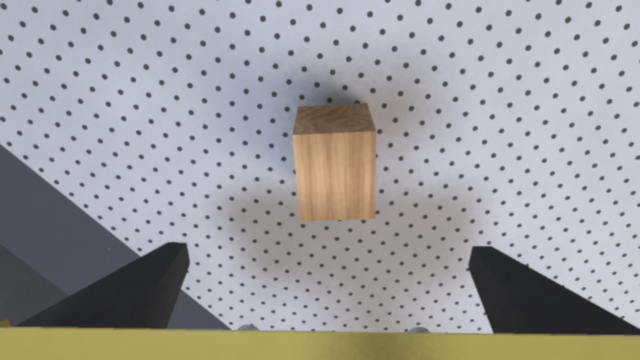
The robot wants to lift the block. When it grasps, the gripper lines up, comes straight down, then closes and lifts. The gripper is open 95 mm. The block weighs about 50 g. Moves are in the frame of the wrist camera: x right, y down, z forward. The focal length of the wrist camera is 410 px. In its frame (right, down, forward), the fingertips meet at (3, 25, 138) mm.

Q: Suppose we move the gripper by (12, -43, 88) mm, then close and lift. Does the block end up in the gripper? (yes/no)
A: yes
